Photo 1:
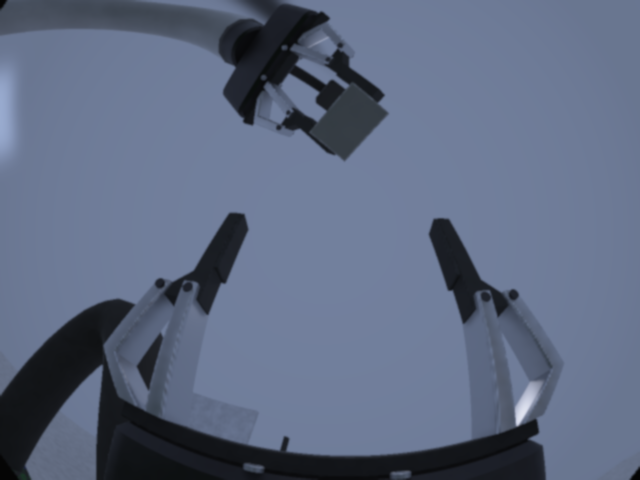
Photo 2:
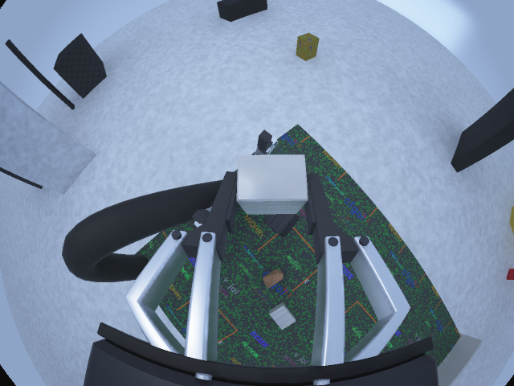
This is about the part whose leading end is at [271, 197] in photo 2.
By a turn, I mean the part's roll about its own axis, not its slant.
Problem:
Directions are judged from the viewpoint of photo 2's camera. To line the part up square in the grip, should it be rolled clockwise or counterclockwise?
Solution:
Clockwise

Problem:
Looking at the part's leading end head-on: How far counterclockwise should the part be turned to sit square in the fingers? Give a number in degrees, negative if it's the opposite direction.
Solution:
+2

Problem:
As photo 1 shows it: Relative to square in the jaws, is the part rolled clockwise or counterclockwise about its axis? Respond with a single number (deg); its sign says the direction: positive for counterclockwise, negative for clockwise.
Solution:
-2
